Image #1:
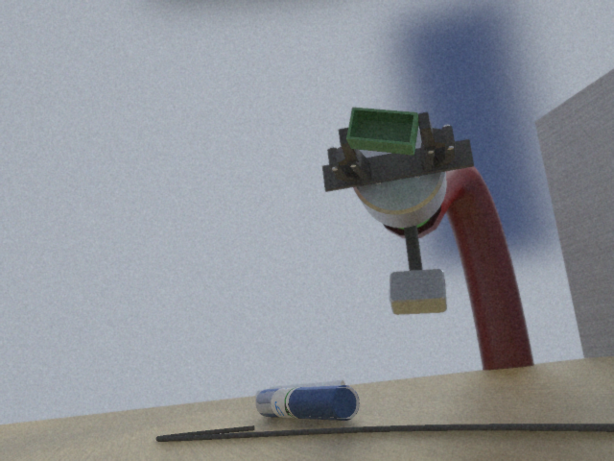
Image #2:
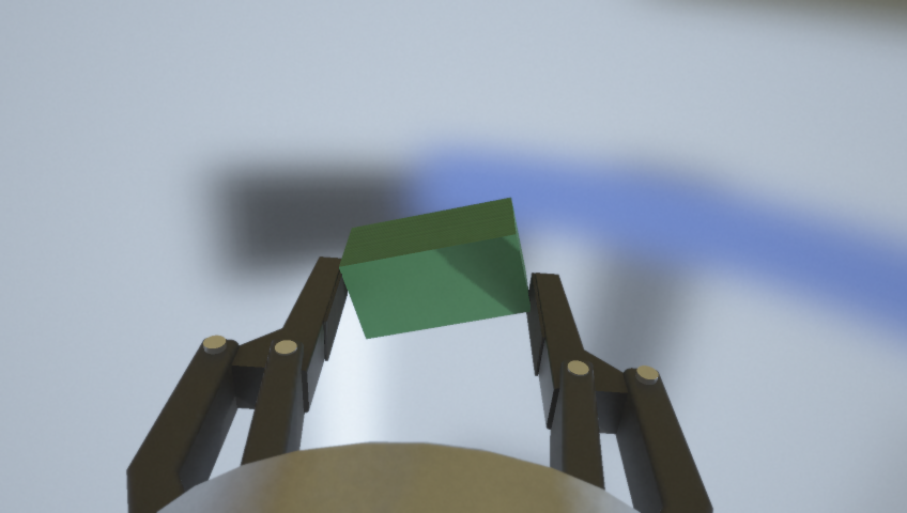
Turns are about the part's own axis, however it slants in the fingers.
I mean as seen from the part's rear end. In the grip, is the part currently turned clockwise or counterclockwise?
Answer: counterclockwise
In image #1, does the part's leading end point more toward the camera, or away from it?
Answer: toward
